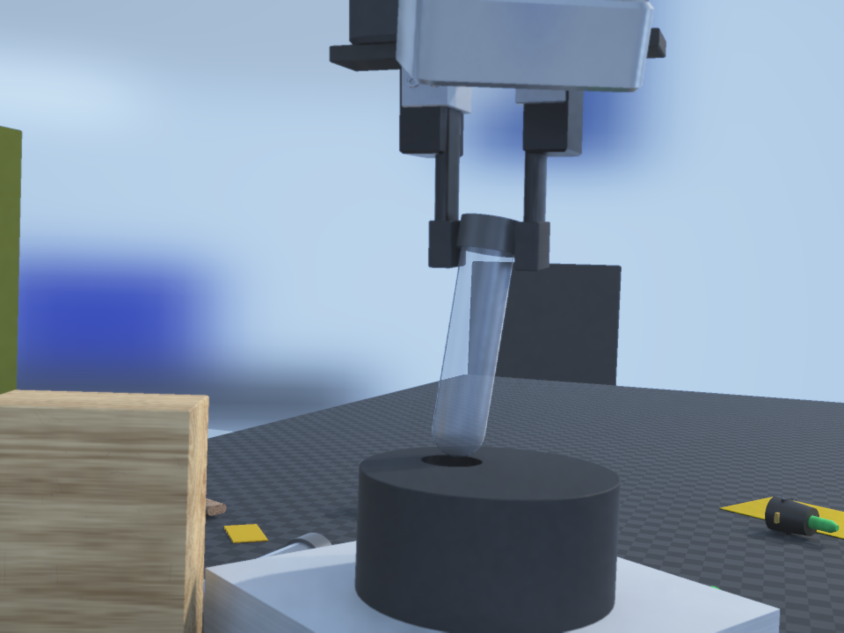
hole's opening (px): [451, 460]
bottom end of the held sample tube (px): [454, 456]
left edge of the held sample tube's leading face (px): [449, 455]
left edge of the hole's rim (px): [420, 459]
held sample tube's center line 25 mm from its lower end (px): [465, 387]
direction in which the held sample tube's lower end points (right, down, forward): [-0.16, 0.99, -0.03]
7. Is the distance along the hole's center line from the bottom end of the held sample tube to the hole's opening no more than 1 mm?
yes
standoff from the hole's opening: 1 mm
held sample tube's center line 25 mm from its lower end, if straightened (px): [457, 387]
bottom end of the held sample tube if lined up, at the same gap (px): [451, 458]
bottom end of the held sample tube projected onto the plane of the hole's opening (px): [454, 458]
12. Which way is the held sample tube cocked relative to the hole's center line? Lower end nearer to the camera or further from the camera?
nearer
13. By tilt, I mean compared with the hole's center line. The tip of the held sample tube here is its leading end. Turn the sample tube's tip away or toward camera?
away
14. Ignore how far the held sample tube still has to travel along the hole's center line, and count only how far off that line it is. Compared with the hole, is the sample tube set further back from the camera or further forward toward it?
Further back
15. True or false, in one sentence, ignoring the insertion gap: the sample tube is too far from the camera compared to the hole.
True, it is too far from the camera.
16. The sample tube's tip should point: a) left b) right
b
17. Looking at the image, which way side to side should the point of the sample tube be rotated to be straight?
Right
